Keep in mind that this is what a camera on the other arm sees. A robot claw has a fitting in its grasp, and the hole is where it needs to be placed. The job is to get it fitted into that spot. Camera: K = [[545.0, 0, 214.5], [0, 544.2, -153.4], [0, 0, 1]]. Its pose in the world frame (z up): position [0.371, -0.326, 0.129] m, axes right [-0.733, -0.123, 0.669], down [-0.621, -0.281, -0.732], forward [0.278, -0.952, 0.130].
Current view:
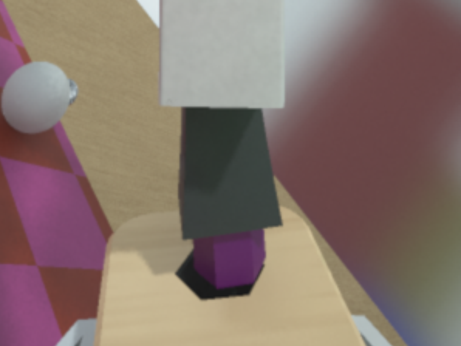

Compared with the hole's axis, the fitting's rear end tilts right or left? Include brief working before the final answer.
Tip at (230, 265)
10 mm back along its center line: (224, 170)
If it were straight, that would be at (228, 171)
The difference has a component of 4.2 px left
At about 8.87 px/mm, that's 4.2 / 8.87 = 0.5 mm
Its rear end leans asin(0.5 / 10) = 3° that way, so its tip points right
Answer: left

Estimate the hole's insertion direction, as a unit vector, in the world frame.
[-0.66, -0.19, -0.73]

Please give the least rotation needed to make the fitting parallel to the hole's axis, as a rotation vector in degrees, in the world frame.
[0, -3, 1]

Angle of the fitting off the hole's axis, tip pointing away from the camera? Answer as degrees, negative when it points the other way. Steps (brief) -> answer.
If it were straight, the fitting would be seen about 58° from end-on
It's seen about 59° from end-on
Its rear end leans 59 - 58 = 1° farther from the camera, so its tip points closer to the camera
Answer: -1

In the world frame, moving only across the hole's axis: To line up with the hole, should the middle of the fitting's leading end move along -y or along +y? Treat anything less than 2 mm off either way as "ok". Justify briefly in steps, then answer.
Move right ≈ -1.2 mm, along [-0.72, -0.11, 0.68]
Move farther from the camera ≈ -0.1 mm, along [0.21, -0.97, 0.06]
y: -1.2 × -0.11 + -0.1 × -0.97 = 0.2 mm
Answer: ok

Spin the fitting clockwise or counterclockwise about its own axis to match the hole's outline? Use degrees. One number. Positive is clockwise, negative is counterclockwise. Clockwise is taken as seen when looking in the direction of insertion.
0
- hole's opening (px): (220, 269)
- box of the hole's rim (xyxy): [180, 245, 260, 297]
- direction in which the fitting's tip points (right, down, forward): [0.07, 0.99, -0.12]

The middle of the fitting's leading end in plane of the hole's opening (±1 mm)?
yes
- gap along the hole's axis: 0.3 mm
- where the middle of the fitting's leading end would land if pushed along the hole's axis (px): (230, 268)
